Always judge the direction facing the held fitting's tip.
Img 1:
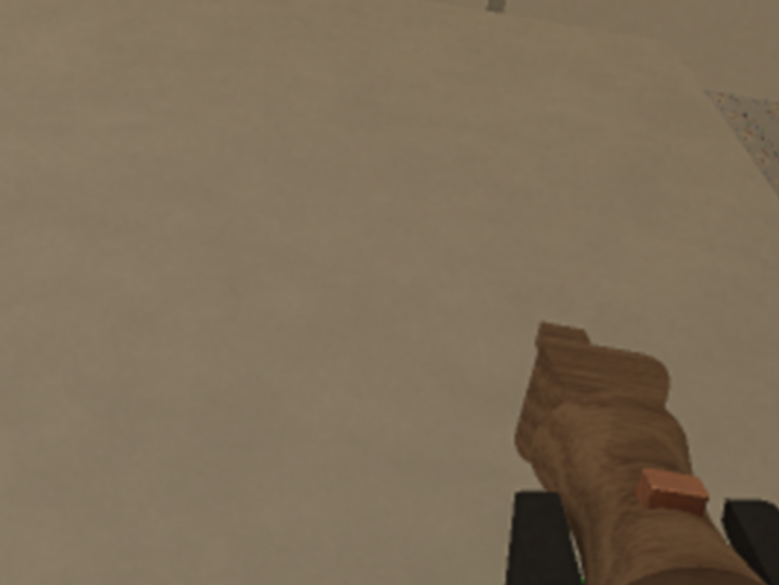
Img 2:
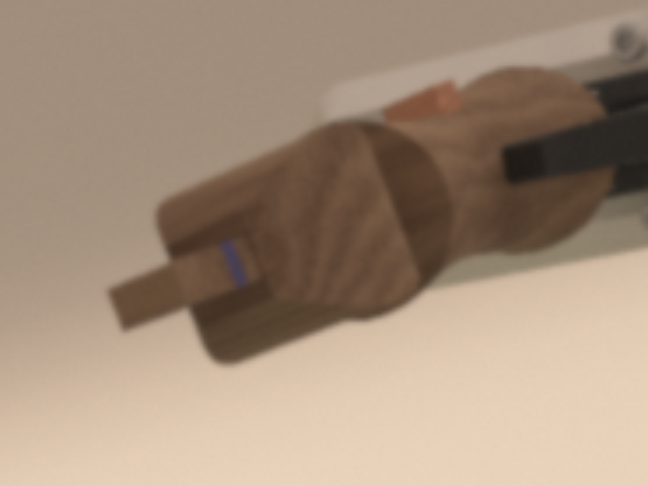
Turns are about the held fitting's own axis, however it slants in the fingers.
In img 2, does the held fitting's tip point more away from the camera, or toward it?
toward

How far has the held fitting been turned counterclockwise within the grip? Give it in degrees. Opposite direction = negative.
+9
